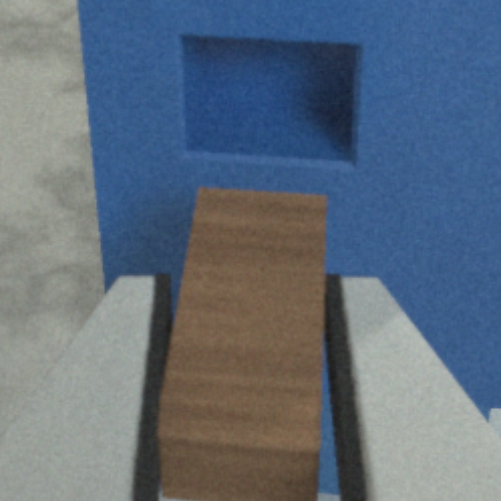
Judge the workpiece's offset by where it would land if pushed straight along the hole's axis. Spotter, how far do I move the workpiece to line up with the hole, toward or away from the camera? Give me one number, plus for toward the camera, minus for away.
+12 mm
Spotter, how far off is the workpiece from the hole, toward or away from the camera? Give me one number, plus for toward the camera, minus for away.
-12 mm
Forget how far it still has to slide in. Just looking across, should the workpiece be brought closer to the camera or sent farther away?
closer
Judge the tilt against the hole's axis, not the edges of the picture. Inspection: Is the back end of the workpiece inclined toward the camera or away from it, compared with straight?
The back end is inclined 6° away from the camera.
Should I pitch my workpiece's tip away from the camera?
Yes.
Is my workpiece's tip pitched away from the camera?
No.
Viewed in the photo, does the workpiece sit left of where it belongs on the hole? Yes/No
No
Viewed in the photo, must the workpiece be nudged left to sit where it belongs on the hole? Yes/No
Yes
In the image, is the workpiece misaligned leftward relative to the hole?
No
